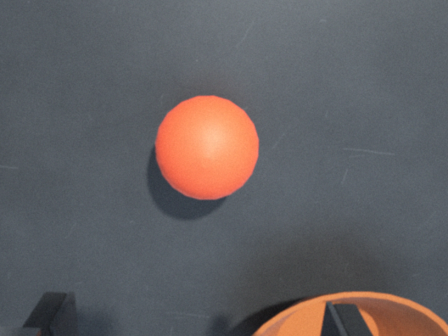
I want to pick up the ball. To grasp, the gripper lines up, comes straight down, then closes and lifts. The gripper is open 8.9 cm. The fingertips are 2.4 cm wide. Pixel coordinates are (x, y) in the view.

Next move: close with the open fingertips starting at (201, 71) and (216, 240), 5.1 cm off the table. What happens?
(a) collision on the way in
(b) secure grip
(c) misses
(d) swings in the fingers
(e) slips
e
